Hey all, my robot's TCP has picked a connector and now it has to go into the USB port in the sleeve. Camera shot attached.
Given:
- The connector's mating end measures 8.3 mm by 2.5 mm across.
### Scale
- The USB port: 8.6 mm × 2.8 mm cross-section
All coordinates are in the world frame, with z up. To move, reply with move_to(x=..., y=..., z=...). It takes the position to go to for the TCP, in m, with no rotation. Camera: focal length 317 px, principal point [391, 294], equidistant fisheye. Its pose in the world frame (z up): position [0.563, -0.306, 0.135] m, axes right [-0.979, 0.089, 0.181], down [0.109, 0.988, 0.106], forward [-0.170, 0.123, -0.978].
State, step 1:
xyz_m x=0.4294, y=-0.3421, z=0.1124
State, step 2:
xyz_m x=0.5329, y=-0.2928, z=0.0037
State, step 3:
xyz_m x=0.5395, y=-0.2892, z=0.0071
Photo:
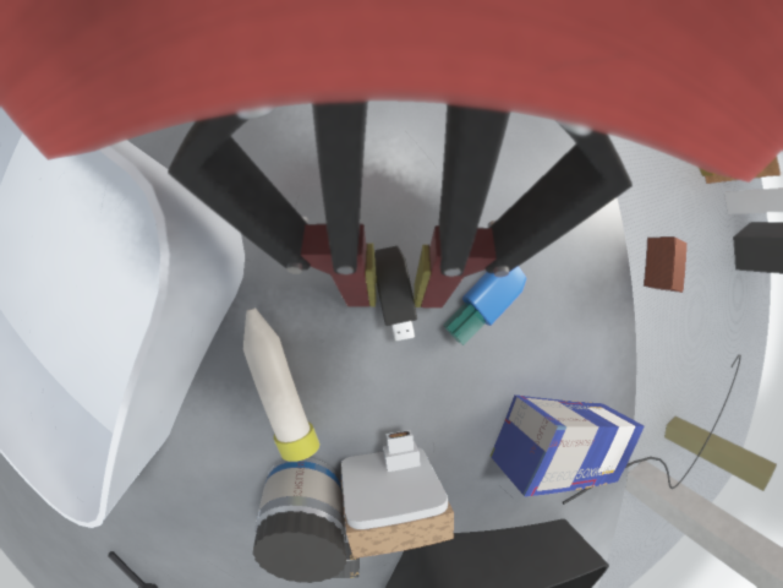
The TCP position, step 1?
x=0.4294, y=-0.3421, z=0.1124
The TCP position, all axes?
x=0.5395, y=-0.2892, z=0.0071
